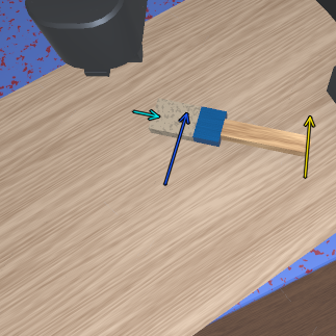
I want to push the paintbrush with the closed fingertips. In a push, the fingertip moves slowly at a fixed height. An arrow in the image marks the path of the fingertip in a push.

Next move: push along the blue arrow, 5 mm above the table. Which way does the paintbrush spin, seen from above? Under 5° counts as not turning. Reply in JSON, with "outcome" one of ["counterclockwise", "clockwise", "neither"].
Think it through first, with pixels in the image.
The push goes from (165, 184) to (186, 113).
In the image, it goes mostly up.
The center of mass is at (221, 129).
The push's line passes left of the center of mass.
Pushing up, left of the center of mass, turns it clockwise.
Answer: {"outcome": "clockwise"}
